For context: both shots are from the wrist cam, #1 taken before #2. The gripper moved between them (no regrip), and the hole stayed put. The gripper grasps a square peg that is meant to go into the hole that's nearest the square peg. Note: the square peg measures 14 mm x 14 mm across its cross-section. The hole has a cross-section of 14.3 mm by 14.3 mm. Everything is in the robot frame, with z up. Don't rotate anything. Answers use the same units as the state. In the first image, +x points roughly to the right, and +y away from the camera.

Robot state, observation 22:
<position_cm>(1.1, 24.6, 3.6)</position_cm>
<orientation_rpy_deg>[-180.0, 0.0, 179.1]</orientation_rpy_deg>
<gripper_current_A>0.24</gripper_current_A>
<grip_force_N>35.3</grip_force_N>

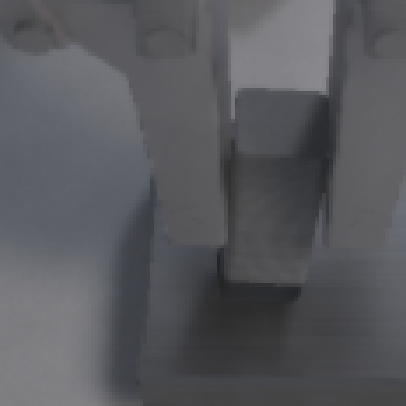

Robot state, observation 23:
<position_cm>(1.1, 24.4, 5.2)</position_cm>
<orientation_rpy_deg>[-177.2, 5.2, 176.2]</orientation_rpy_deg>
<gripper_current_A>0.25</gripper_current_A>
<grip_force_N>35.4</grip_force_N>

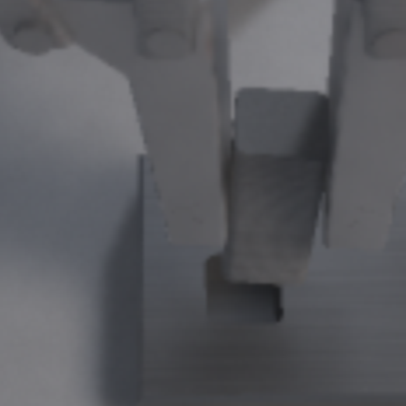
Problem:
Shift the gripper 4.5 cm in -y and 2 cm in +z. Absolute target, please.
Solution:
(1.1, 19.9, 7.2)
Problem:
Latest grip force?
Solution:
35.4 N
